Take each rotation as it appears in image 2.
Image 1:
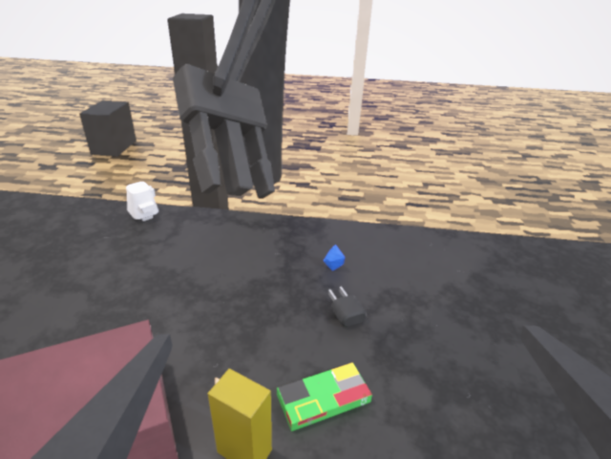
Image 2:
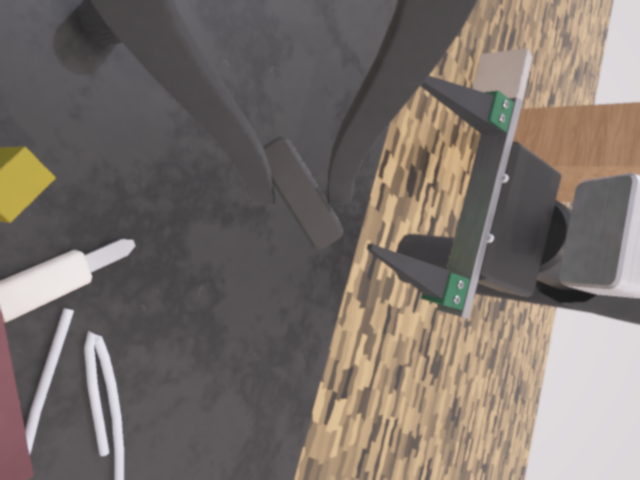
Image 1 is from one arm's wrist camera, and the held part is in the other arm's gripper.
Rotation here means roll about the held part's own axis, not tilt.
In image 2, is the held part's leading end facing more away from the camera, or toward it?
Away
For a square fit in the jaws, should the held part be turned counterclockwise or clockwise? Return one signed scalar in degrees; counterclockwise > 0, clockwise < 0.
-32
